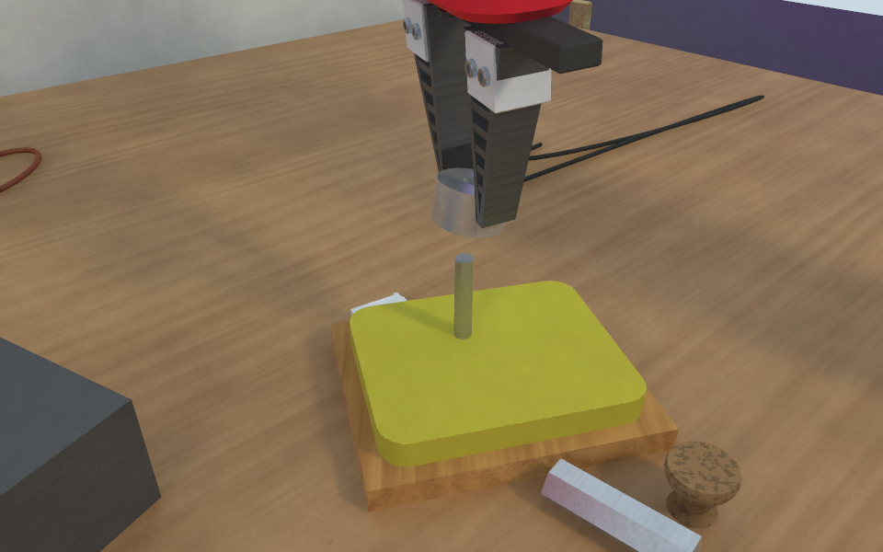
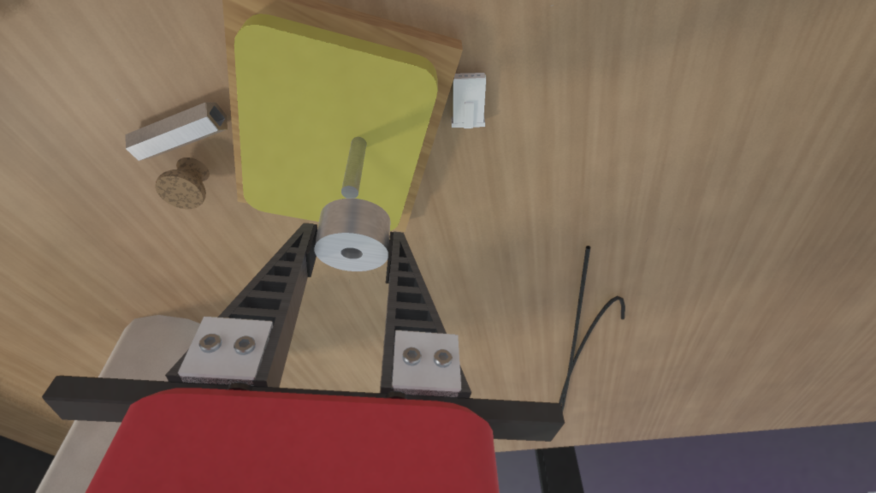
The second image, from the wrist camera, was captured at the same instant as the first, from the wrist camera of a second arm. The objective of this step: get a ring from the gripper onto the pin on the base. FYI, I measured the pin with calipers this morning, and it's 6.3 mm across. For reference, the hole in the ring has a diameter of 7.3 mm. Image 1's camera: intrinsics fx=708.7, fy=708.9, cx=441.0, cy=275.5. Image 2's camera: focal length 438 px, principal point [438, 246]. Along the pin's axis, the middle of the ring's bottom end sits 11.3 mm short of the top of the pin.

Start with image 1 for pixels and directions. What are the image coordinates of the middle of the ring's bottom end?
[467, 222]
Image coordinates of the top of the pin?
[464, 258]
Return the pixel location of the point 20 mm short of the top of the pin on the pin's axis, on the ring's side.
[465, 203]
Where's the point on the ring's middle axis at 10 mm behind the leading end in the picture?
[472, 193]
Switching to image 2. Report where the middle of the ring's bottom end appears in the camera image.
[355, 219]
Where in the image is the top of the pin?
[349, 192]
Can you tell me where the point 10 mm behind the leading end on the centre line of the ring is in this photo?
[352, 243]
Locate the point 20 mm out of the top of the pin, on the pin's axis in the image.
[342, 231]
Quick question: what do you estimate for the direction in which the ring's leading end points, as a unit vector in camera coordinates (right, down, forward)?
[0.00, -0.84, 0.54]
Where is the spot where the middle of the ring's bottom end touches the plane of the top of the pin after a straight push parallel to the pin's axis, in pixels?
[359, 198]
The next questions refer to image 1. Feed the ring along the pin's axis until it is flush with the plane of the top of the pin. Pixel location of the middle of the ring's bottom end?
[466, 252]
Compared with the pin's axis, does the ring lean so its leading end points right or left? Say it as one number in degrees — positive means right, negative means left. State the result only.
-8.7
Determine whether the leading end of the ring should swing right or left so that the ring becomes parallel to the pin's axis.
right
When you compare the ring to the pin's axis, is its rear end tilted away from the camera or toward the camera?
away
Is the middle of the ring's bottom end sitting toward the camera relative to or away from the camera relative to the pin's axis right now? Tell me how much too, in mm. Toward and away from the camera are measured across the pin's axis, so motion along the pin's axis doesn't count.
4 mm away
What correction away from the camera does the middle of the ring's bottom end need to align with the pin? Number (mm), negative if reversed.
-4
